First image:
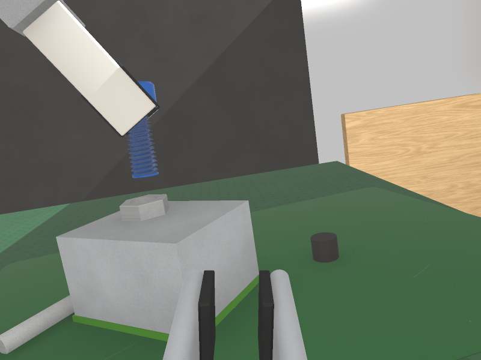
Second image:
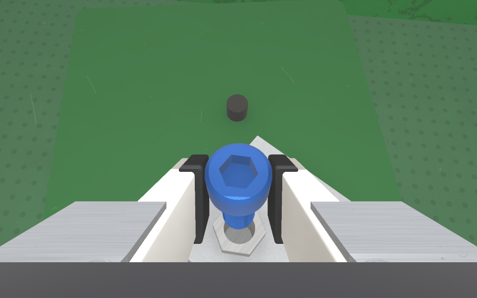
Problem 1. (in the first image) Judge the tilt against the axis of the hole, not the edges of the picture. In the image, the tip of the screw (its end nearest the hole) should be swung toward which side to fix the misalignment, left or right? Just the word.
right
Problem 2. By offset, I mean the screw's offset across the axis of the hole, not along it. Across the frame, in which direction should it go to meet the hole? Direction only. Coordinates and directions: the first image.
left
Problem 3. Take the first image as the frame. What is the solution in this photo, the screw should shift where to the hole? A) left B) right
A
